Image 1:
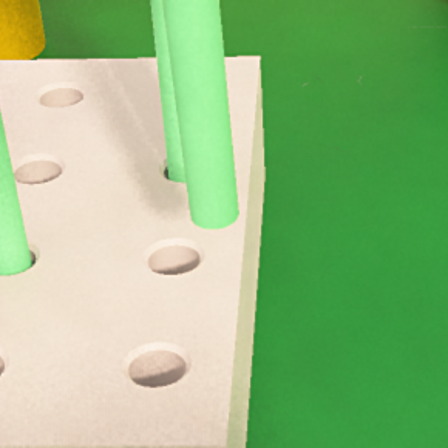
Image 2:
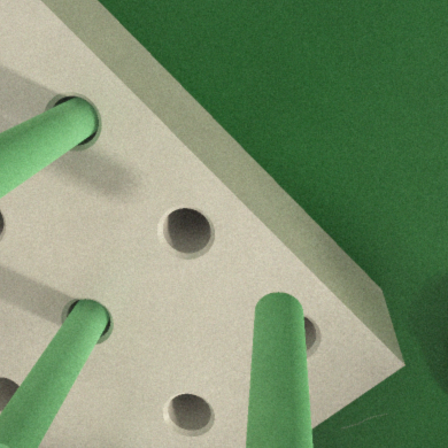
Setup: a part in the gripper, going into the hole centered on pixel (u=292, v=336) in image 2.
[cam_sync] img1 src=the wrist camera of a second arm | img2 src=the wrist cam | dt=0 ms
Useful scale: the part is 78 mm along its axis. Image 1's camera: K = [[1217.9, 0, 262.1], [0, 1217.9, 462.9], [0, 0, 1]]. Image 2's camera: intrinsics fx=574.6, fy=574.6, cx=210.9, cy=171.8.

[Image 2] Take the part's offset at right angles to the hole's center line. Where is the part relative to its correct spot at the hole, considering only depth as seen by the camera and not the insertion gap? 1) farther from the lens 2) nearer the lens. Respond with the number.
2
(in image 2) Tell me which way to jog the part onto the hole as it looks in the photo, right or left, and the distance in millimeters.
Right, 3 millimeters
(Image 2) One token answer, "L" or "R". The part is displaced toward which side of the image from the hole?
L
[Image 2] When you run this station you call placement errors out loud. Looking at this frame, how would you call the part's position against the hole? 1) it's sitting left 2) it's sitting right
1
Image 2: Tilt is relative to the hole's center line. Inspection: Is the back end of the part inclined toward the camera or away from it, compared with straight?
The back end is inclined 3° away from the camera.
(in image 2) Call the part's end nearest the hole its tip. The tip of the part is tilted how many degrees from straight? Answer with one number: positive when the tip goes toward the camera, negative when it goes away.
+3°
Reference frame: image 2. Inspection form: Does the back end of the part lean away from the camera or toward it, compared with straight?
The back end leans 3° away from the camera.
